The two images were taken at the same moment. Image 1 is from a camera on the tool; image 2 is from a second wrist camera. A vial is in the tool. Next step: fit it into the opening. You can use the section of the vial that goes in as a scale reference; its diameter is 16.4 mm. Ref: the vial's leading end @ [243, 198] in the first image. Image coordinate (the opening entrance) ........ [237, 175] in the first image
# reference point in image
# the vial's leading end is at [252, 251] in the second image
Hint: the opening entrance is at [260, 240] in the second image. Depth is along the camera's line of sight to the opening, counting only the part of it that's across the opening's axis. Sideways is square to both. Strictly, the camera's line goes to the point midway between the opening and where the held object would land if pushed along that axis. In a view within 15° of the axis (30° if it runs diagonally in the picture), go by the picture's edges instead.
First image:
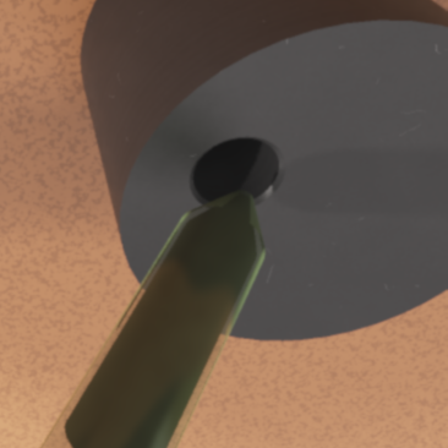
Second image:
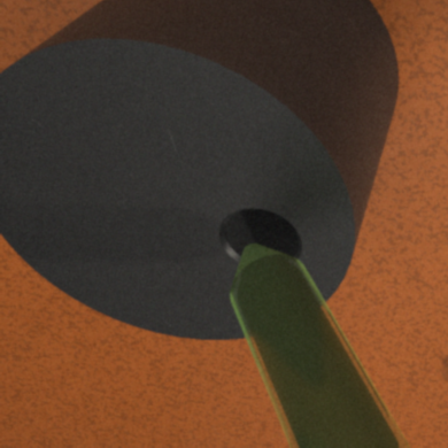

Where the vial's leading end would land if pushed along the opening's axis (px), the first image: [235, 181]
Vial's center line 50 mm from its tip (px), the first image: [147, 375]
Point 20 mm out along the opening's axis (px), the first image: [269, 239]
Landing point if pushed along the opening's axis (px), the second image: [259, 235]
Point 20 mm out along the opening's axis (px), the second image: [232, 301]
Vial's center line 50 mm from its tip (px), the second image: [326, 401]
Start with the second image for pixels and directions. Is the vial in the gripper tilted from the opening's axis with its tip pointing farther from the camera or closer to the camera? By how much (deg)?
Farther, 20°
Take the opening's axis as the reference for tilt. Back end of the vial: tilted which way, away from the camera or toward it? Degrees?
Toward the camera, 20°
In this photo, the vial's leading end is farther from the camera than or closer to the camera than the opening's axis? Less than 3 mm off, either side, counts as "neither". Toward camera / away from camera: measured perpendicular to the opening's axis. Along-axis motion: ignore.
neither
